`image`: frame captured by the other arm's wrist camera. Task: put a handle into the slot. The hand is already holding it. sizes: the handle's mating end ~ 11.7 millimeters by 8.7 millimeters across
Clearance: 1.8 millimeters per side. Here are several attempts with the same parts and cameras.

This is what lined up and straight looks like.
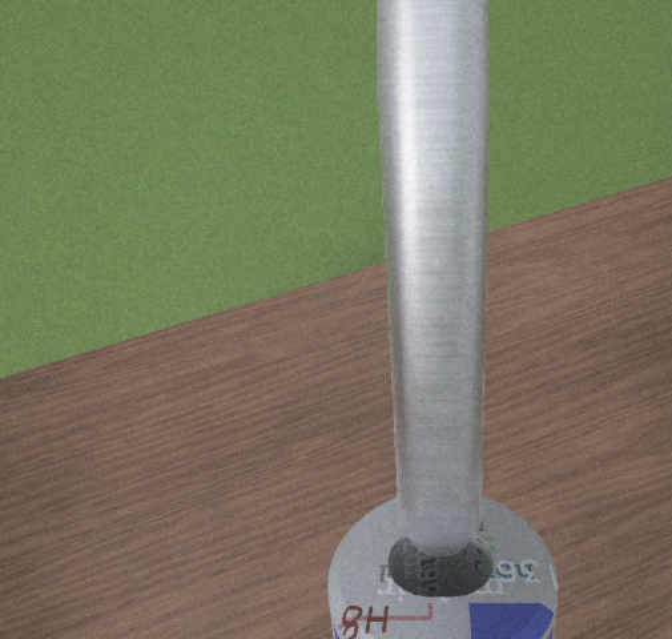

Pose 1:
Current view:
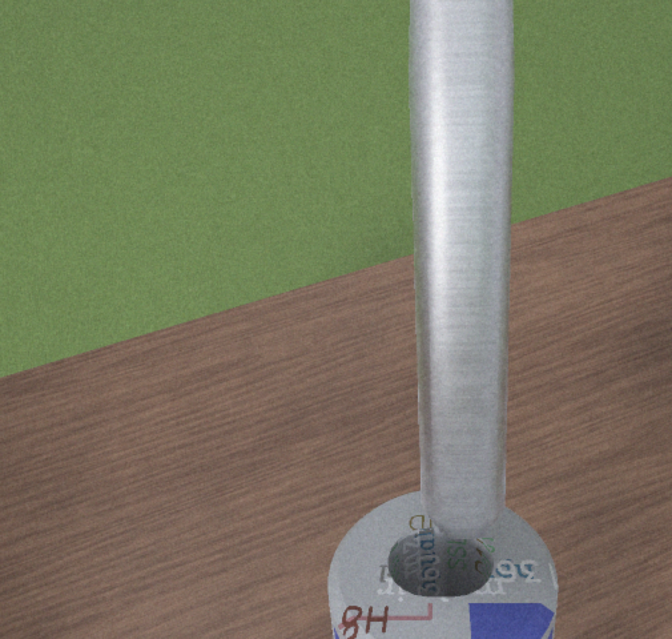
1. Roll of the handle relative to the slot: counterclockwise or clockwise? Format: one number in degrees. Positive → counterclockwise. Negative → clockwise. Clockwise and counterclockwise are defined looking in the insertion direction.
0

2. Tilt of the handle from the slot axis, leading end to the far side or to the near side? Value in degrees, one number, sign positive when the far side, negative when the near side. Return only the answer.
-4
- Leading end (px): (463,526)

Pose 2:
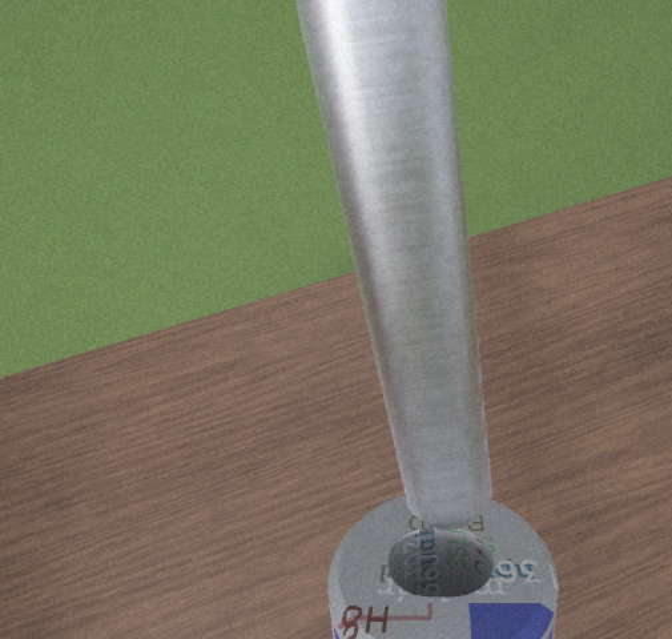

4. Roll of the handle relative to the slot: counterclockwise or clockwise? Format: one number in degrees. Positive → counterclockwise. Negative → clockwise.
4

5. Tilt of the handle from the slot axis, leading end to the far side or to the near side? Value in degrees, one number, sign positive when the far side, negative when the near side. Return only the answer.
10
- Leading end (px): (452,513)

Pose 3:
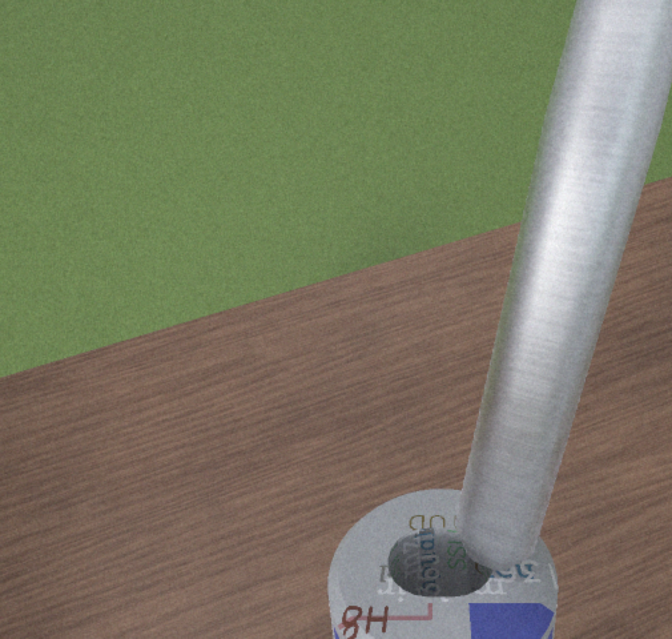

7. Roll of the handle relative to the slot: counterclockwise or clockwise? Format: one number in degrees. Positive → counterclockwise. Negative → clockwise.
-17
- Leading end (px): (489,553)

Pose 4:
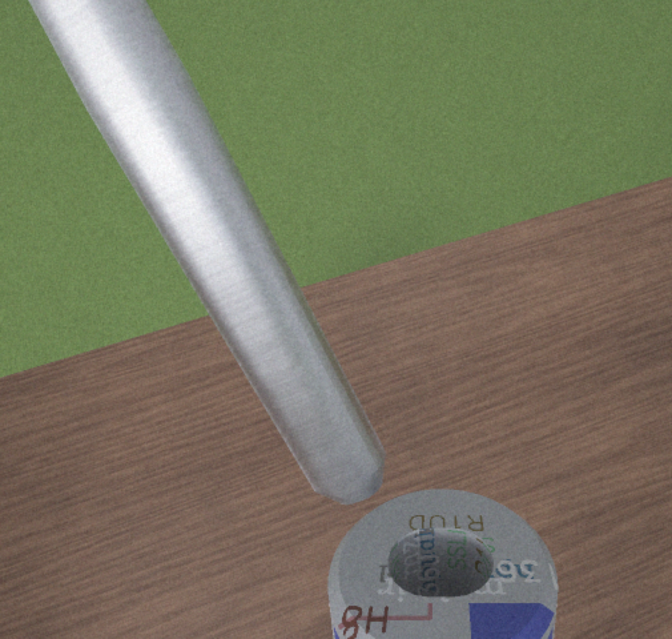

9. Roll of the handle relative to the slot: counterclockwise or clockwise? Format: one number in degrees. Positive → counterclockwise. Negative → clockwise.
0
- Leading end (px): (361,489)

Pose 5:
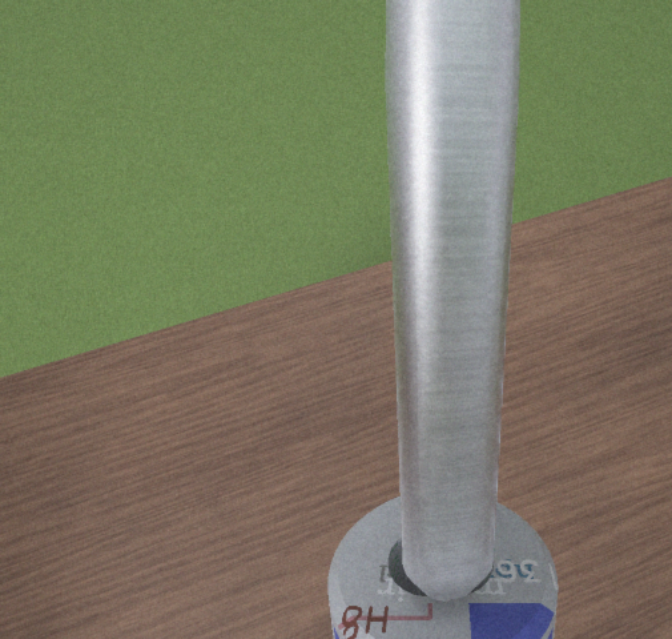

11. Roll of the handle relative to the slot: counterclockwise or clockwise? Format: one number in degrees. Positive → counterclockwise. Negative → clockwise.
11

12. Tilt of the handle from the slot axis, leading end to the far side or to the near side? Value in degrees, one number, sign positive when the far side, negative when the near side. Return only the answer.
2
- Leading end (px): (447,581)

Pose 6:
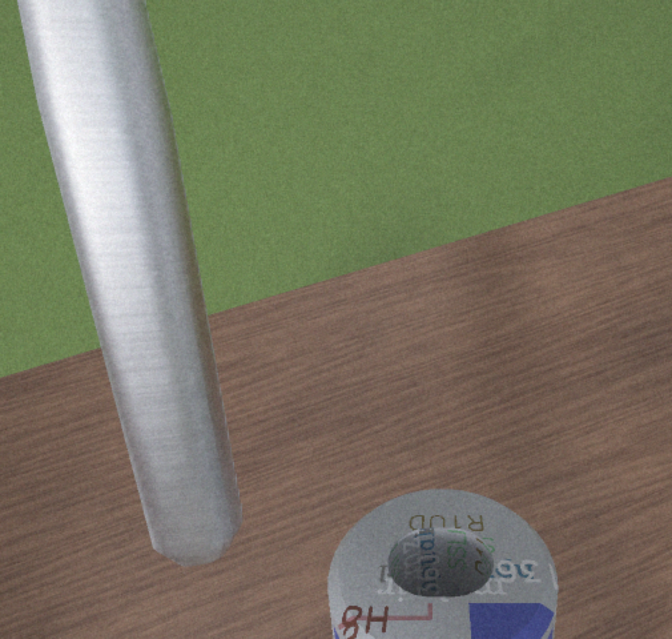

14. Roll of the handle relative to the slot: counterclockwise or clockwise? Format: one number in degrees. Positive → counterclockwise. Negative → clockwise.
13

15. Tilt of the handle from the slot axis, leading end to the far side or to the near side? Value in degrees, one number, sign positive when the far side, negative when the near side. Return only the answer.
0
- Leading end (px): (204,550)

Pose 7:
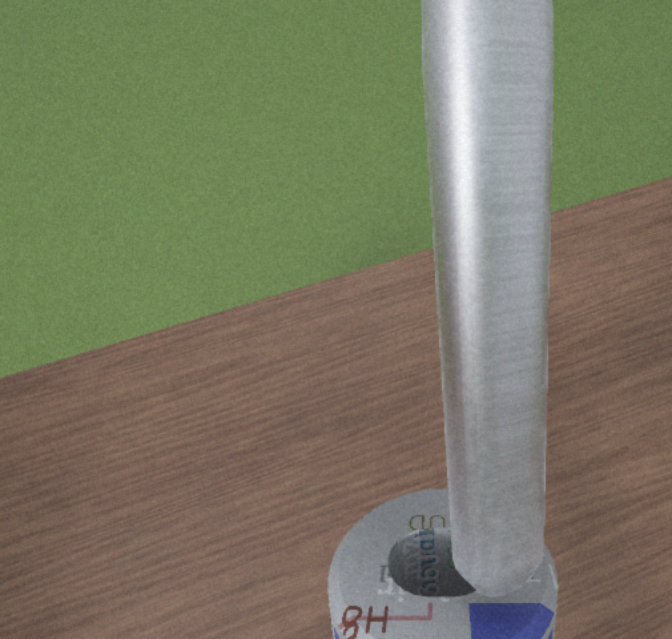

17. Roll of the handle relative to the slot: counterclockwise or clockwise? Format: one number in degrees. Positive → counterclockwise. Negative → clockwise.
23

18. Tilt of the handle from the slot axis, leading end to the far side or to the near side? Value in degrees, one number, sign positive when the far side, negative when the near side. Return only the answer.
1
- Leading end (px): (498,576)
